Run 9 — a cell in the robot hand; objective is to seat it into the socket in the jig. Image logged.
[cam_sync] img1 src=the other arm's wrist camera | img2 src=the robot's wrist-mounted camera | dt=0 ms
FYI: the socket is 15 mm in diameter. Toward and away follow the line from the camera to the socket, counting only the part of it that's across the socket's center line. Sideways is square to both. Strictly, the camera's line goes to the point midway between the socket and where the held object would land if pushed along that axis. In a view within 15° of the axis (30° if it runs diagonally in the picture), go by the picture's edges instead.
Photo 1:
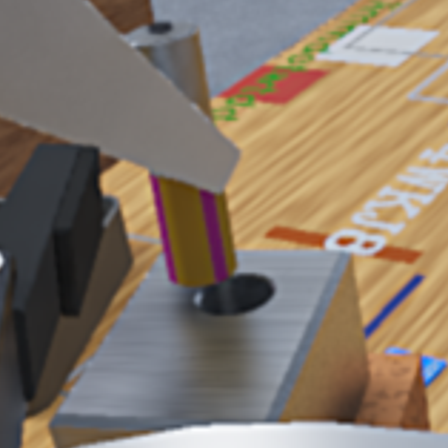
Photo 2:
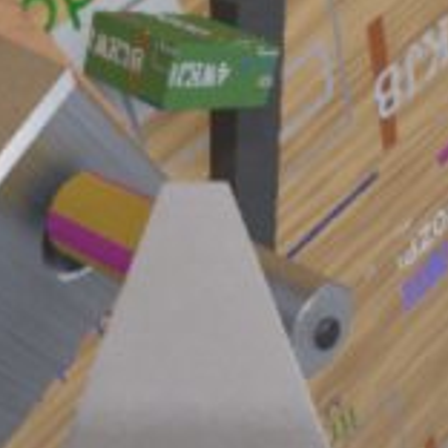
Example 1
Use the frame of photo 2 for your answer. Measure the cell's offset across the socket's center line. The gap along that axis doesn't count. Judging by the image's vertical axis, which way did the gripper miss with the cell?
Up
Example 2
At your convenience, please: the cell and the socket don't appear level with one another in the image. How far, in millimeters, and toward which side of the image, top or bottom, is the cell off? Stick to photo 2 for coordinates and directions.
Toward the top, 3.5 mm
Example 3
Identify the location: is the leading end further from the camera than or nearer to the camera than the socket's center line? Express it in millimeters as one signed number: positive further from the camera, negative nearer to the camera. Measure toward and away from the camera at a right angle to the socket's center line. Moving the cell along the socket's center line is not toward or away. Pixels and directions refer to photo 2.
-6.8
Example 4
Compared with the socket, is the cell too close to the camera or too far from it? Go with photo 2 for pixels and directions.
Too close
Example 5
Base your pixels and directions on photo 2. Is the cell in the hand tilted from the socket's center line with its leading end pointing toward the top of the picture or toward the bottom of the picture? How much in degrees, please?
down, 4°
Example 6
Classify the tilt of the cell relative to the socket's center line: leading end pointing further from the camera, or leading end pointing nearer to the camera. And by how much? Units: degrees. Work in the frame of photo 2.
0°
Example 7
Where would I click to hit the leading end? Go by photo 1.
(203, 271)
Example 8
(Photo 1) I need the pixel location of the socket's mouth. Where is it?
(236, 294)
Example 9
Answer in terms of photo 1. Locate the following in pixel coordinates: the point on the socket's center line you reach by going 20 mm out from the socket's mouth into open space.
(217, 204)
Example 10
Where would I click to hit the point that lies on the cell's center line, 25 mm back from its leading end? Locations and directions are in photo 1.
(182, 155)
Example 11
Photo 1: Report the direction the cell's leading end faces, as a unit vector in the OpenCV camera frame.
[0.13, 0.91, 0.39]
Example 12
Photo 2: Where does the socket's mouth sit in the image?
(79, 236)
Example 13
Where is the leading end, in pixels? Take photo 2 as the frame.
(80, 212)
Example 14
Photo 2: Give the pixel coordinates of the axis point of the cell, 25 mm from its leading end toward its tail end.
(190, 266)
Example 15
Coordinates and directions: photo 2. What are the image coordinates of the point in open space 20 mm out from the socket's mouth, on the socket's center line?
(157, 286)
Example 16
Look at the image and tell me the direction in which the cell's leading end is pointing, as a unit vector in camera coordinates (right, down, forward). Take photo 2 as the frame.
[-0.73, -0.33, 0.61]
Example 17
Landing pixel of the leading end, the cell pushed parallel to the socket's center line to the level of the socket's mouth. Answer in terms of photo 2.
(67, 204)
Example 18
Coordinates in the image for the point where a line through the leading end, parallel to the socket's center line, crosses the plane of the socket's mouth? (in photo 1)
(206, 286)
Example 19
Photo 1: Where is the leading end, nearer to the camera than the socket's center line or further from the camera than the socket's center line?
further
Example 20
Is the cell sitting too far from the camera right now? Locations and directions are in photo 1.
Yes
